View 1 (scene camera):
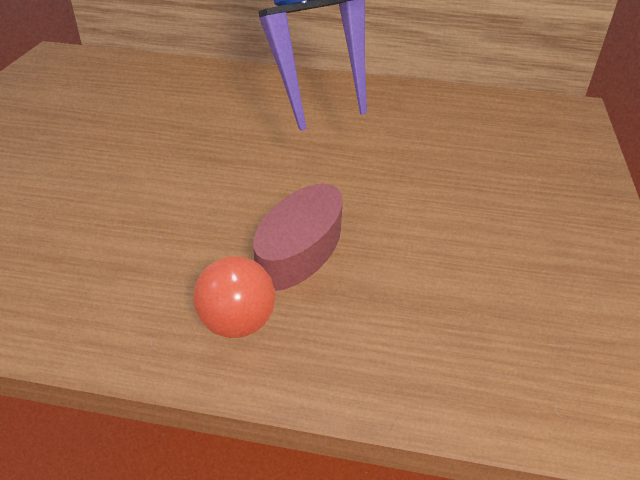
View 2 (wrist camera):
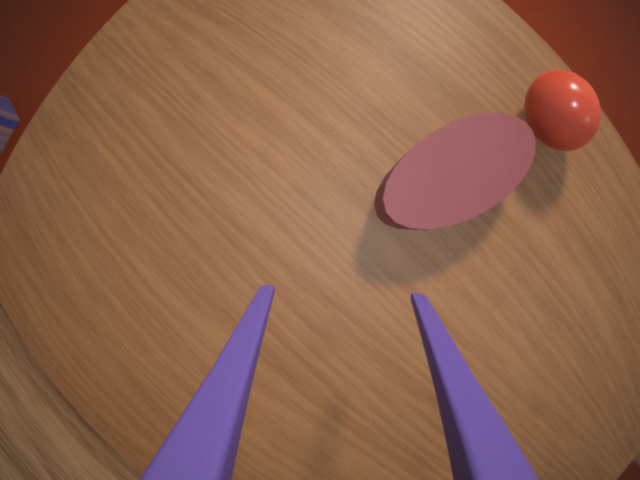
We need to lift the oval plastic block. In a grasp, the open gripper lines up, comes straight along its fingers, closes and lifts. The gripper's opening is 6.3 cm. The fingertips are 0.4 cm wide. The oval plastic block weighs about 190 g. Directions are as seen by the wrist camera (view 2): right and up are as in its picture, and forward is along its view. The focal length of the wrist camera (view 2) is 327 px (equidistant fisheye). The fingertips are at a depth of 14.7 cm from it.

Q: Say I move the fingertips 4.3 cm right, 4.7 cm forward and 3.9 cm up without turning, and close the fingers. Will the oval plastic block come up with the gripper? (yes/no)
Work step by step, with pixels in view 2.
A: Open fingertips: (357, 212) and (455, 219)
Their height above the table: 2.9 cm
Way in: a finger hits the oval plastic block at (460, 221).
Answer: no
